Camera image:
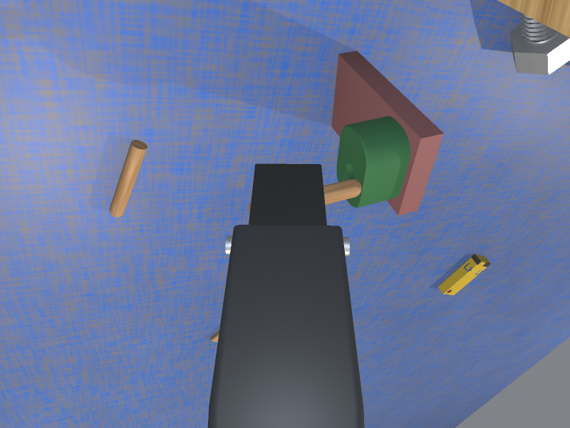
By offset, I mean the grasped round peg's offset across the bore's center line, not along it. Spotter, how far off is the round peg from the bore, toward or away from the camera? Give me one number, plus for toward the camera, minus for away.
+6.3 mm
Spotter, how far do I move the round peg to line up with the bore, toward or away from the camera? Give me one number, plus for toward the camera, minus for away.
-6.3 mm
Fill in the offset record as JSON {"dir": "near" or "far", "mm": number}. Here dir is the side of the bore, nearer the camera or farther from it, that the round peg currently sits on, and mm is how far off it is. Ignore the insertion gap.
{"dir": "near", "mm": 6.3}
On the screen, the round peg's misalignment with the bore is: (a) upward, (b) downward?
(b) downward
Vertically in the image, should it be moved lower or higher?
Higher
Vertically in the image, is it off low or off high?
Low
